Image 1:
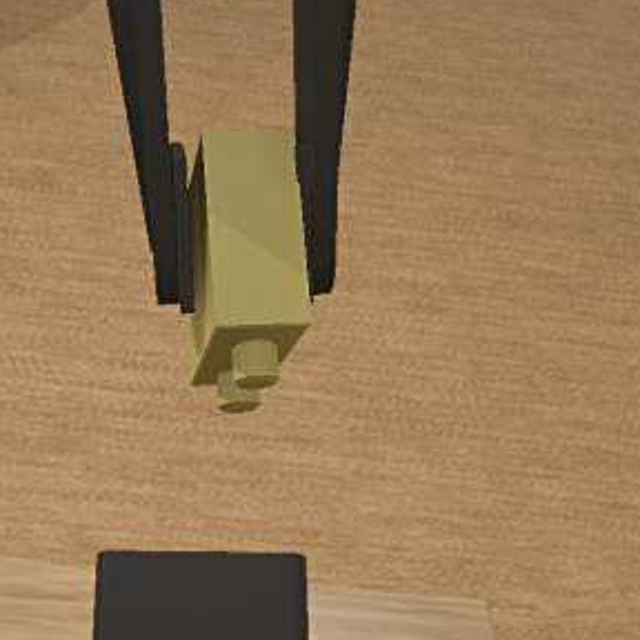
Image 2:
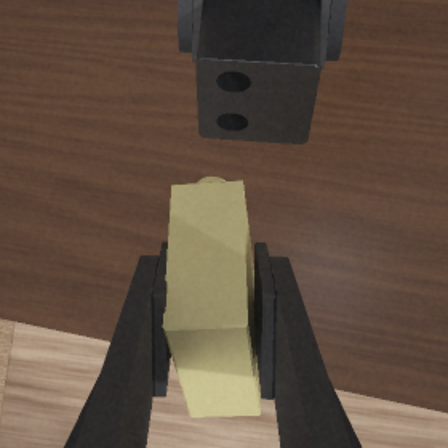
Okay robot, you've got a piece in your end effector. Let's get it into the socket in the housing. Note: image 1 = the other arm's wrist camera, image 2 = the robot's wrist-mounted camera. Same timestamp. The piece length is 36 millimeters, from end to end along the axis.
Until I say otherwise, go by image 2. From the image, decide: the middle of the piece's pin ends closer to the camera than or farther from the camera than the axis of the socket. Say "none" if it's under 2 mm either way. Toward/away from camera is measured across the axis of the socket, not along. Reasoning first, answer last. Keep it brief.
Image 2: tip at (216, 210), socket at (232, 103)
Image 1: tip at (247, 397), socket at (237, 580)
Let g be the gap along the axis, d the offset away from image 2's camera, and s the offset to the right in image 2
s ≈ -1.7 mm
In image 2 it looks 22.4 mm out along the axis: 0.81 g + 0.58 d = 22.4
In image 1 it looks 27.5 mm out along the axis: 0.97 g - 0.23 d = 27.5
Solving: g = 28.2 mm, d = -0.7 mm
=> none
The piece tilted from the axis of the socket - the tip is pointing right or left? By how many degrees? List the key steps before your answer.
Tip at (216, 210)
30 mm back along its center line: (216, 346)
If it were straight, that would be at (203, 358)
The difference has a component of 11.4 px right
At about 5.57 px/mm, that's 11.4 / 5.57 = 2.0 mm
Its back end leans asin(2.0 / 30) = 4° that way, so its tip points left
=> 4° left
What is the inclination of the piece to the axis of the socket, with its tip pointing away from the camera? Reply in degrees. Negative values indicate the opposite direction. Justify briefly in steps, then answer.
If it were straight, the piece would be seen about 63° from end-on
It's seen about 52° from end-on
Its back end leans 63 - 52 = 11° closer to the camera, so its tip points farther from the camera
=> 11
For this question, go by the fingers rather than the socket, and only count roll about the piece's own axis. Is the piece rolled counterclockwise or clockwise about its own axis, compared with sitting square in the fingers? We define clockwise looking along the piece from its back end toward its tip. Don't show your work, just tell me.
Counterclockwise
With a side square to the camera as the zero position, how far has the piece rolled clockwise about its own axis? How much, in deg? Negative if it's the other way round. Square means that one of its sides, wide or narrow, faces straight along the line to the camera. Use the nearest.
-6
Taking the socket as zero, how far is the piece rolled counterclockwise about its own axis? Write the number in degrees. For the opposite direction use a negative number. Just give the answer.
6
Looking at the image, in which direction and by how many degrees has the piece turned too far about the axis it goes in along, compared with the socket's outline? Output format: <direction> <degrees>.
counterclockwise 6
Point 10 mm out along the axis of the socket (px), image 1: (237, 512)
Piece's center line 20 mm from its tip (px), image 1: (238, 273)
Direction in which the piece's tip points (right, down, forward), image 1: [0.06, 0.98, -0.18]
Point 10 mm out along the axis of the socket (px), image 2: (230, 139)
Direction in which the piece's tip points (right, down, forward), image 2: [0.03, -0.68, 0.74]
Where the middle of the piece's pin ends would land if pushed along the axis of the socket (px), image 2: (225, 100)
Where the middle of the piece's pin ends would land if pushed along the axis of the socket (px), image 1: (249, 579)
